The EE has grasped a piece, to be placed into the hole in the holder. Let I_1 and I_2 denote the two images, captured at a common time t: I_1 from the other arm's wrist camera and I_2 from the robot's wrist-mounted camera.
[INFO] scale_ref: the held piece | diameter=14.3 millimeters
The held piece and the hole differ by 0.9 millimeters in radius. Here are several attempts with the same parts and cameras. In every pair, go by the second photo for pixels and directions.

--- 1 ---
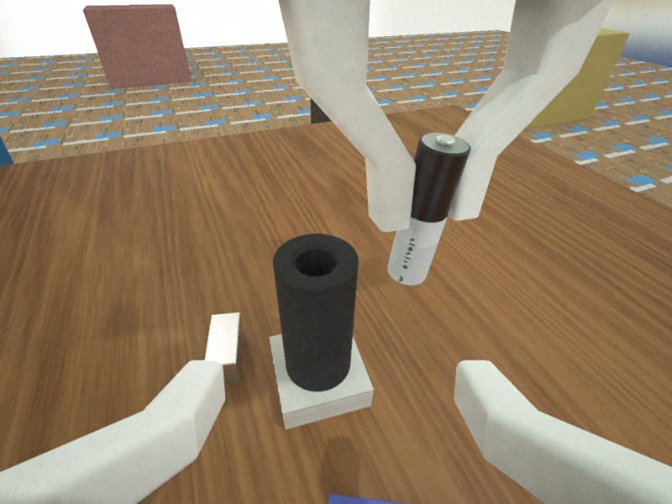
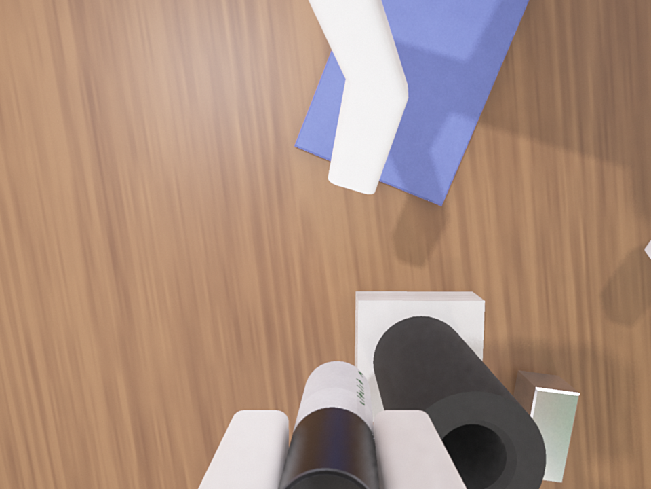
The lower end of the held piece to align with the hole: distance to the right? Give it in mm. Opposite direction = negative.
24
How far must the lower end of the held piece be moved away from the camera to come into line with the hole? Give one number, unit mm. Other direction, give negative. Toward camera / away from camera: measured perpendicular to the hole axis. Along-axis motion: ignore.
25
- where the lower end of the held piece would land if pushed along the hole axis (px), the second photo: (337,391)
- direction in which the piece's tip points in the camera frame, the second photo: [0.05, -0.06, 1.00]

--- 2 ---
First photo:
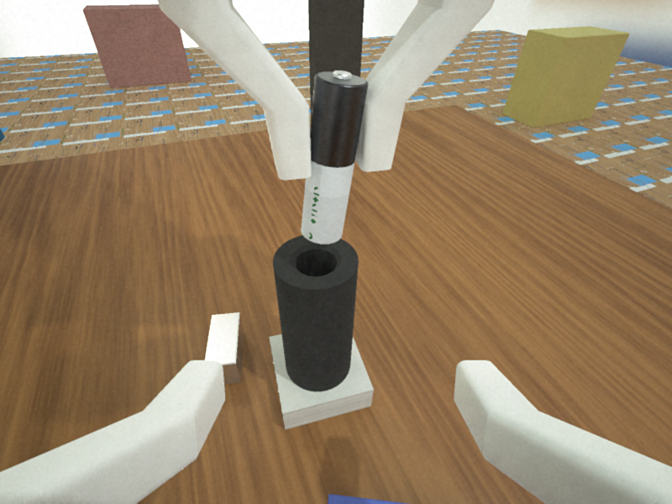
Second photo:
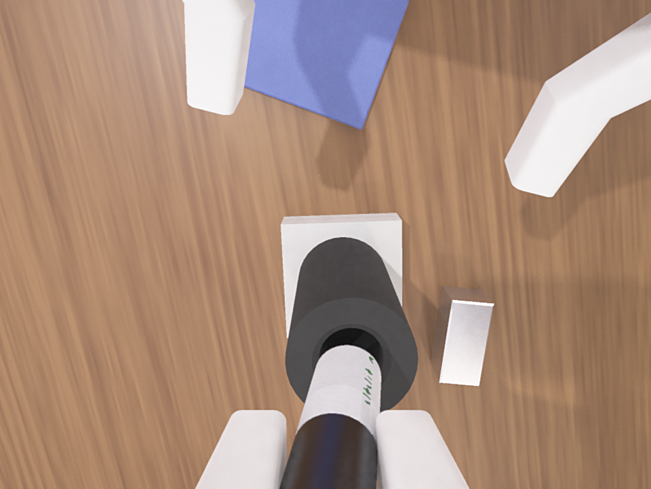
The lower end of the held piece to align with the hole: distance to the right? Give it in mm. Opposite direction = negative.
1
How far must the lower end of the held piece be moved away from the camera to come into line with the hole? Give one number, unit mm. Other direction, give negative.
4
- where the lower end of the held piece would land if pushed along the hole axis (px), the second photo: (345,347)
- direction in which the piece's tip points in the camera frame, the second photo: [0.12, -0.22, 0.97]

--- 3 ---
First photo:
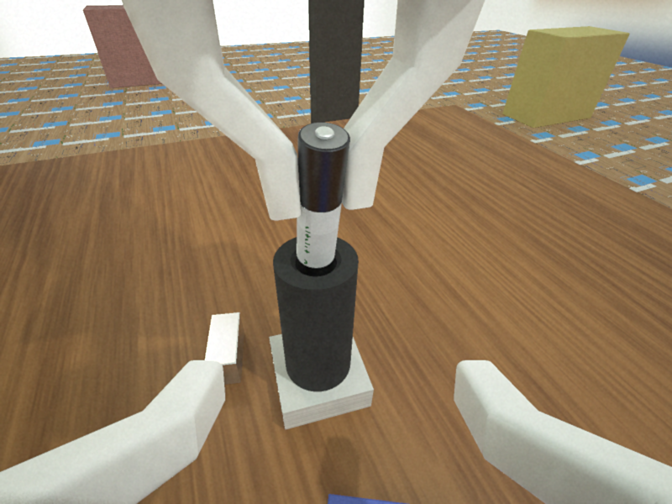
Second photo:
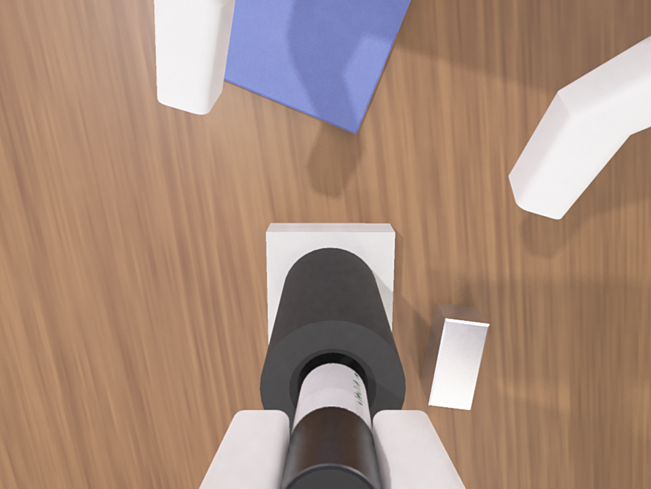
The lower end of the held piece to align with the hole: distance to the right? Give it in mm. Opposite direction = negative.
0
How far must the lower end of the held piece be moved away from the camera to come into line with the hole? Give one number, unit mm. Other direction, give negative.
0
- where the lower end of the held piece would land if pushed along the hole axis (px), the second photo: (333,389)
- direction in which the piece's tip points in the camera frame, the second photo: [0.02, -0.04, 1.00]

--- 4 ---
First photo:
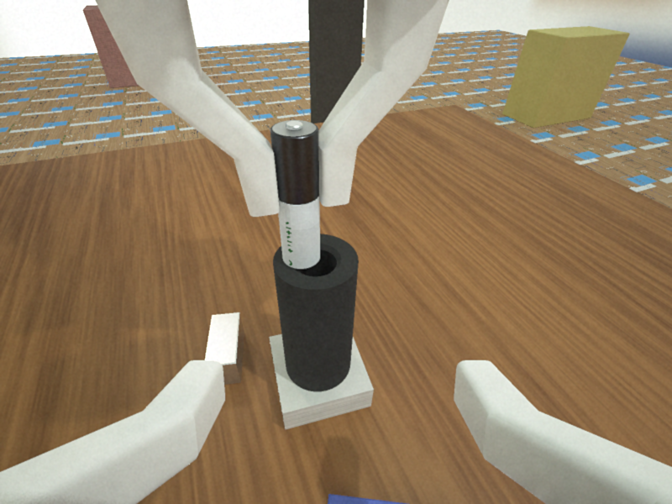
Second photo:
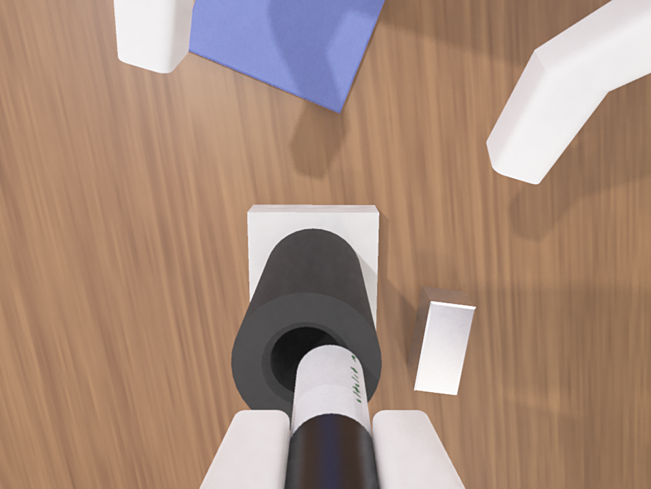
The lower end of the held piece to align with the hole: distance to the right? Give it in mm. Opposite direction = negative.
-5
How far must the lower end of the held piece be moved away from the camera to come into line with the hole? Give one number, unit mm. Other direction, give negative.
-2
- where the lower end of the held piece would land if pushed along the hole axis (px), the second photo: (329,374)
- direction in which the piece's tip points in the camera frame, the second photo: [0.00, -0.23, 0.97]
